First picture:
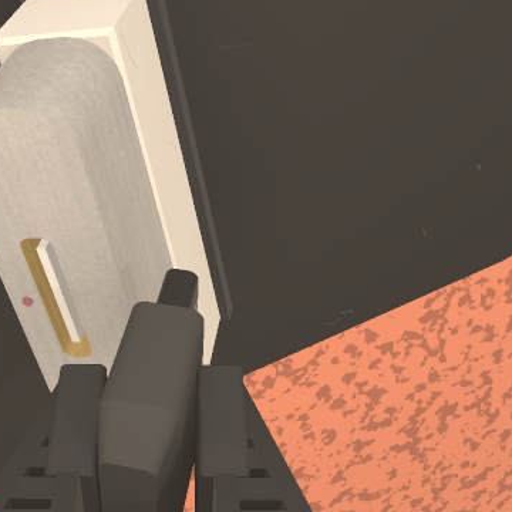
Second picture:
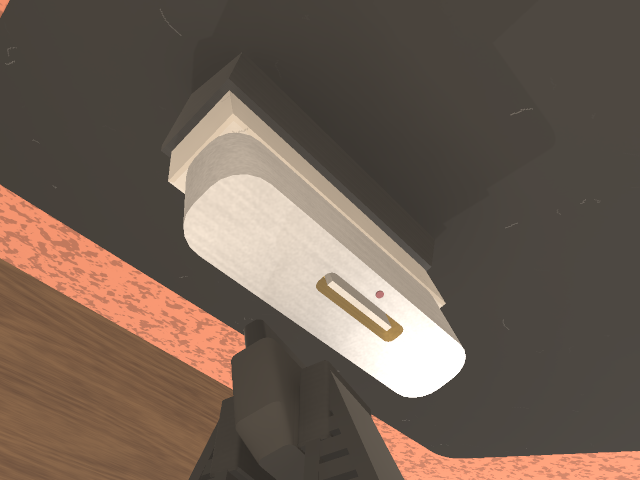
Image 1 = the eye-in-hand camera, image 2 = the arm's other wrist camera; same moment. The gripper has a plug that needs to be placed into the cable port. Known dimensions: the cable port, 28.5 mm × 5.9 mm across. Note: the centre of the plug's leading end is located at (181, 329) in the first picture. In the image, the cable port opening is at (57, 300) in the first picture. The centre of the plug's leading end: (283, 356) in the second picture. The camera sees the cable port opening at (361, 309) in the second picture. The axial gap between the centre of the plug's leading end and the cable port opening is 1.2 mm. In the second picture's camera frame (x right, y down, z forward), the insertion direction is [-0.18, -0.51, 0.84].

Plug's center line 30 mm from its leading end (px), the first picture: (136, 489)
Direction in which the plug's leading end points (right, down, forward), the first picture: [0.20, -0.58, 0.79]
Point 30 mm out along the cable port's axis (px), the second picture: (399, 405)
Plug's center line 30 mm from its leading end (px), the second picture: (302, 462)
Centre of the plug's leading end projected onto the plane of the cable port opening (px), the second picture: (282, 353)
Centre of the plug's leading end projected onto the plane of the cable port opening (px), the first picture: (182, 323)
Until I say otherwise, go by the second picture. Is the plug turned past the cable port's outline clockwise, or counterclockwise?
clockwise
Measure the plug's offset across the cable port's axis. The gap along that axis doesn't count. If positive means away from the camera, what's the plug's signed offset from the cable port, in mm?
+6.6 mm
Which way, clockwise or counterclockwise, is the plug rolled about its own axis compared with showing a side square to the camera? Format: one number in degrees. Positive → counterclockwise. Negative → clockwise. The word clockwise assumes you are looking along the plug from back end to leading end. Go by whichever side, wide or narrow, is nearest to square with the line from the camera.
25
